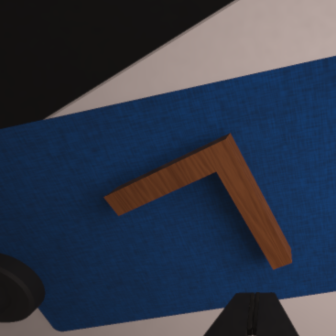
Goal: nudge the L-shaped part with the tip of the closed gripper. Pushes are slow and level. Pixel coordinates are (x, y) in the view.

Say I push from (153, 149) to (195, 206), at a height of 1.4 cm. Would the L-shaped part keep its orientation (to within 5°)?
No.

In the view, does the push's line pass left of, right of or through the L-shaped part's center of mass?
Left of it

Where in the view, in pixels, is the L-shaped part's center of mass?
(215, 194)

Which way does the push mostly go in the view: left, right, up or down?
down
